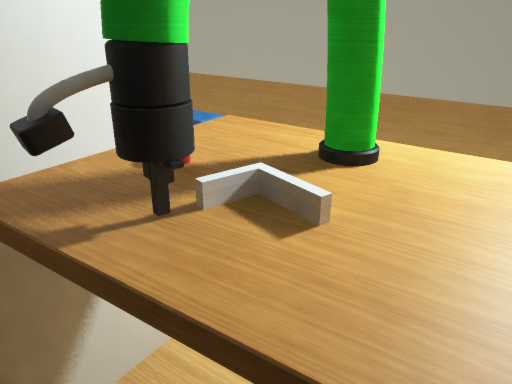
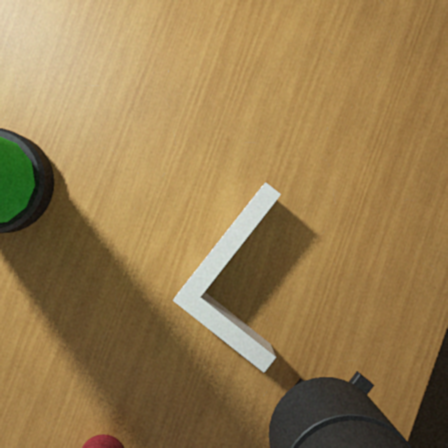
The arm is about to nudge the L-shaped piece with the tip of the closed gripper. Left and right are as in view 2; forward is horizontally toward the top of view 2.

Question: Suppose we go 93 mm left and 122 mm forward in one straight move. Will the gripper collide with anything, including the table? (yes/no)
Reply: yes
